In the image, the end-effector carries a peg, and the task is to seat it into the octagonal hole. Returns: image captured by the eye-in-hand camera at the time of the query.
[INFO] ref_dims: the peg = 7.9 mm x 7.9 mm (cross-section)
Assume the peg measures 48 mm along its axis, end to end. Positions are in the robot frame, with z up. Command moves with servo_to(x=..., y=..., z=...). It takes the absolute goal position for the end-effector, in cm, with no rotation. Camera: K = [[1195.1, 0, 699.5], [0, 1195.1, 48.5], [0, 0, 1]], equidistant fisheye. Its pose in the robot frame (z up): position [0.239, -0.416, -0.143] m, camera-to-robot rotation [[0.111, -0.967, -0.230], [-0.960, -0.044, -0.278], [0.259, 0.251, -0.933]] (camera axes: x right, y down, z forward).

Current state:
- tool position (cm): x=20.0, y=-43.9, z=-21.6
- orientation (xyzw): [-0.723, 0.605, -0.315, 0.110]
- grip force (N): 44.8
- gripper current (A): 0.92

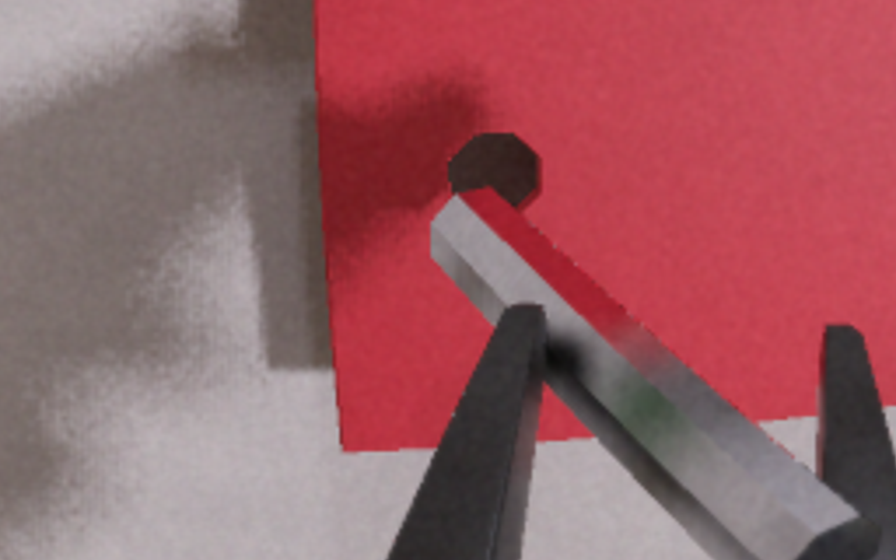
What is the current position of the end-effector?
x=20.0, y=-43.9, z=-21.6
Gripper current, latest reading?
0.92 A
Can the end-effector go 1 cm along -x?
servo_to(x=19.0, y=-43.9, z=-21.6)
